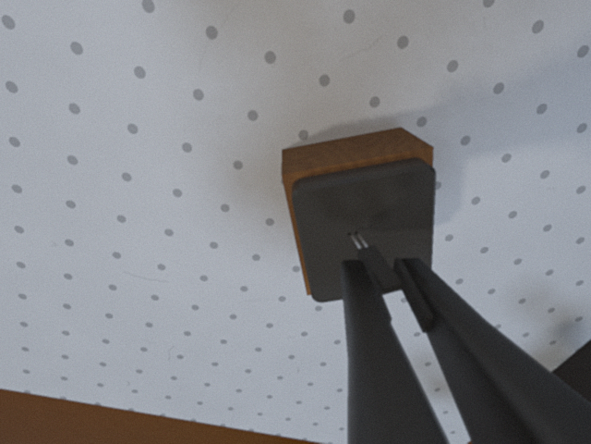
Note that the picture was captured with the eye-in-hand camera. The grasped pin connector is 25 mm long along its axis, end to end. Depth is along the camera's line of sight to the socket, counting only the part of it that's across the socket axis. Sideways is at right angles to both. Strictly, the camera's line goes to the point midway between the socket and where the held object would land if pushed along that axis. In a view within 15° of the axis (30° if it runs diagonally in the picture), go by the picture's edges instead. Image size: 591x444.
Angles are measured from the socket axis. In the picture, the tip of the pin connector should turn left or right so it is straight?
right

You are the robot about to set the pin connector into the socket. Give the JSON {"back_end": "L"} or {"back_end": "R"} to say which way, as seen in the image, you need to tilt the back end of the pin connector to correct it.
{"back_end": "L"}

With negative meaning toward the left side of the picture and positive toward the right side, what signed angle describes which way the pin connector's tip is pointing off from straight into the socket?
-10°

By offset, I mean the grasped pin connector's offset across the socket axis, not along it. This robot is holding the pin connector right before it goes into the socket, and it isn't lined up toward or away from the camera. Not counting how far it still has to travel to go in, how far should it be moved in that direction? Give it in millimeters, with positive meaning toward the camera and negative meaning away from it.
-1.0 mm

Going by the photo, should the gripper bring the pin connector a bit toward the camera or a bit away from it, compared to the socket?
A bit away from the camera, 1.0 mm.

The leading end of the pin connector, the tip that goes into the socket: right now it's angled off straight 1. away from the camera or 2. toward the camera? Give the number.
2

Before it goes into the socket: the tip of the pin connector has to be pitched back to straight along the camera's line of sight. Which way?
Away from the lens

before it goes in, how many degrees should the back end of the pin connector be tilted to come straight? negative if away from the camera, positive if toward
+18°
